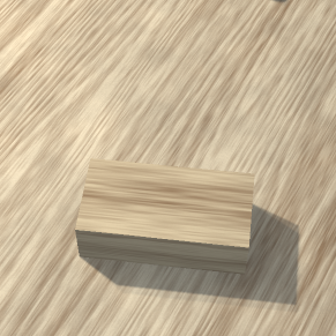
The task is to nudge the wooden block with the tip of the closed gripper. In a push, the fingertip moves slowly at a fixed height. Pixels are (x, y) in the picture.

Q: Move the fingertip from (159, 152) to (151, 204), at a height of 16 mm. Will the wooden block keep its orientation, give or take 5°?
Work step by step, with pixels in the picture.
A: In the picture, it goes mostly down.
The center of mass is at (166, 215).
The push's line passes left of the center of mass.
Pushing down, left of the center of mass, turns it counterclockwise.
Answer: No.
